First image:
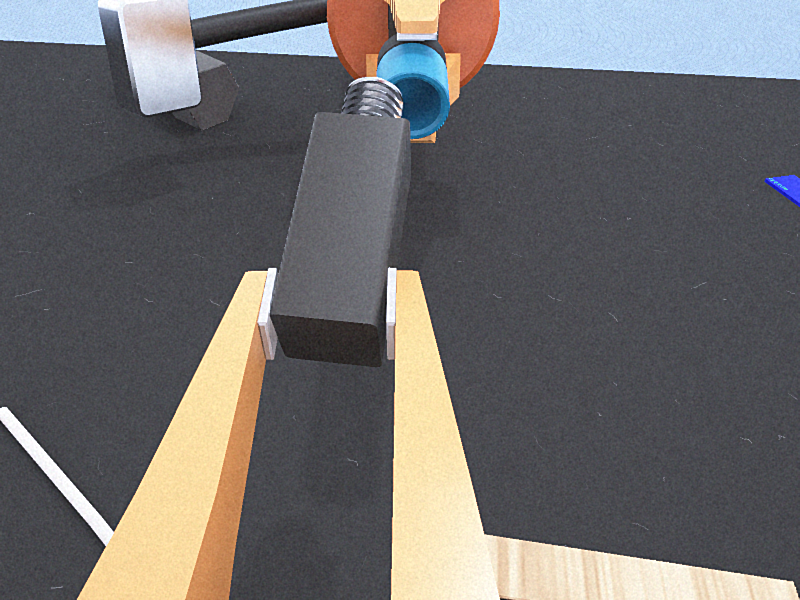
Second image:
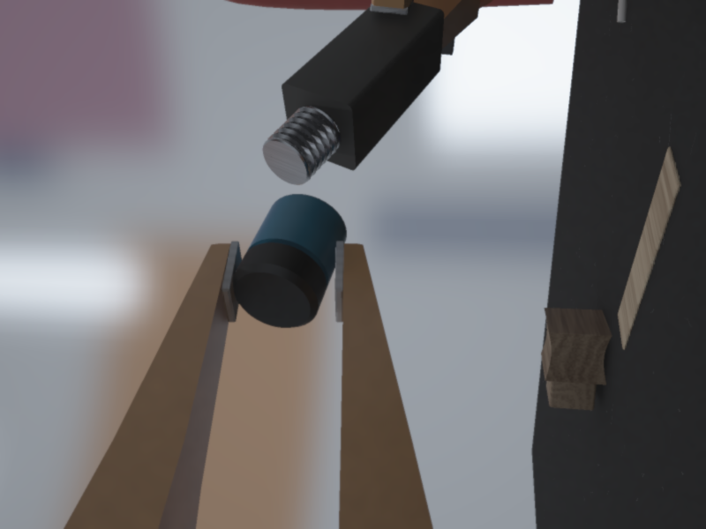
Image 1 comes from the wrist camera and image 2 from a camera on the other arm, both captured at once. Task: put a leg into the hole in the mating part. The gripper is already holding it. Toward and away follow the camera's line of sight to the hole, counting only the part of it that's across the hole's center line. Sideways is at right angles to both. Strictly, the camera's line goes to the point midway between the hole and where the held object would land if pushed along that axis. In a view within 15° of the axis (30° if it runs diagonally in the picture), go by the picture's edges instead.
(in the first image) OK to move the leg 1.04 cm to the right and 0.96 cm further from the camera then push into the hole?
No. Swing the leg's rear end 6° to the right and 18° nearer to the camera, pivoting on its tip. Then make that move, and guide it straight in.

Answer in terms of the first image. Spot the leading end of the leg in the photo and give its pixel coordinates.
(374, 97)

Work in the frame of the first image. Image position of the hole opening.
(412, 107)

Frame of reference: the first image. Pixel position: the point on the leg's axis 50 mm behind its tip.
(344, 256)

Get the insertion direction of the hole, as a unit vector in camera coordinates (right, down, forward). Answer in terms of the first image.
[0.01, -0.70, 0.71]

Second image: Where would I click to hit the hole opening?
(307, 225)

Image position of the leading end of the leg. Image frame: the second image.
(284, 163)

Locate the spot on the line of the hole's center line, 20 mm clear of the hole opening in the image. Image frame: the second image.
(328, 182)

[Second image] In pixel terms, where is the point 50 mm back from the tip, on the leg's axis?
(377, 69)

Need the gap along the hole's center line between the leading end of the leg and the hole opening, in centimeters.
1.22 cm

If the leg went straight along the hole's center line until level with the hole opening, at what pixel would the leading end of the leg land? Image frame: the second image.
(269, 189)

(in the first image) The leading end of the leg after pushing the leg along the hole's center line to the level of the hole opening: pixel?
(376, 75)
